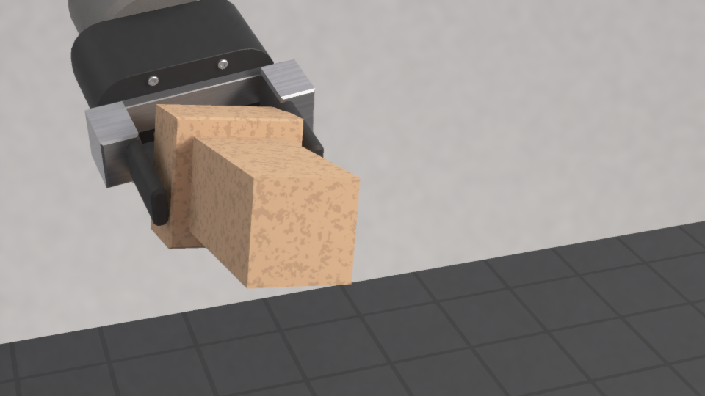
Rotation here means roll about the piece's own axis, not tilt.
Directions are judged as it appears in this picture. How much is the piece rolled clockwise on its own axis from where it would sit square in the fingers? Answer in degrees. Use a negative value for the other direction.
15

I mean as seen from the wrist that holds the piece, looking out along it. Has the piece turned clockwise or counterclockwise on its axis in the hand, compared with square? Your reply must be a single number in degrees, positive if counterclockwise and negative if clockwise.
15

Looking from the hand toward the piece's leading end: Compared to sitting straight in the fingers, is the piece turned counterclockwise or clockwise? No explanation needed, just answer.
counterclockwise

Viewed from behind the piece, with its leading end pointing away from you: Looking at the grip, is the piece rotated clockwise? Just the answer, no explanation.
no
